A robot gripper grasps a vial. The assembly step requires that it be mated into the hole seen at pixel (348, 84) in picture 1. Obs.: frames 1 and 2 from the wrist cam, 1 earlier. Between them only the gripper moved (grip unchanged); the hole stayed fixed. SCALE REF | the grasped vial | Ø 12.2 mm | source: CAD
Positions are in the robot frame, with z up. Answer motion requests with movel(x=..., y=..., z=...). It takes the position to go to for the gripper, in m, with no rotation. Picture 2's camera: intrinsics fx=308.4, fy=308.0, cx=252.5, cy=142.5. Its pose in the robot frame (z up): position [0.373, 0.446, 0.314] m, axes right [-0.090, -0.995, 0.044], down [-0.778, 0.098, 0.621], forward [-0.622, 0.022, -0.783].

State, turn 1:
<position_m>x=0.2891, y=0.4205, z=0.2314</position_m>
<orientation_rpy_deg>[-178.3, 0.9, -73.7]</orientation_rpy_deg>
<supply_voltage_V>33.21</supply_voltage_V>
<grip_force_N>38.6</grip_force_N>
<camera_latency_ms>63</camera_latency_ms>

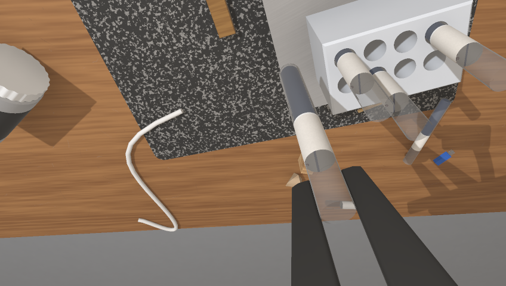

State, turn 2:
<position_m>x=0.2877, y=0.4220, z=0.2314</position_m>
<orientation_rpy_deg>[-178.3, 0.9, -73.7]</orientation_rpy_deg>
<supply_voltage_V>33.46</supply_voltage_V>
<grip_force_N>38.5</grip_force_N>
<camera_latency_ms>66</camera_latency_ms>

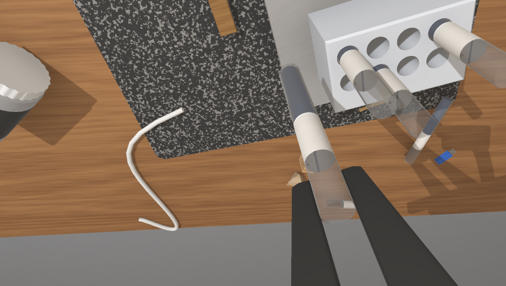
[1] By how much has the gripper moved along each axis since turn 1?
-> x=-0.0014, y=0.0015, z=0.0000
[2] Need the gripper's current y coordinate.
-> 0.4220 m
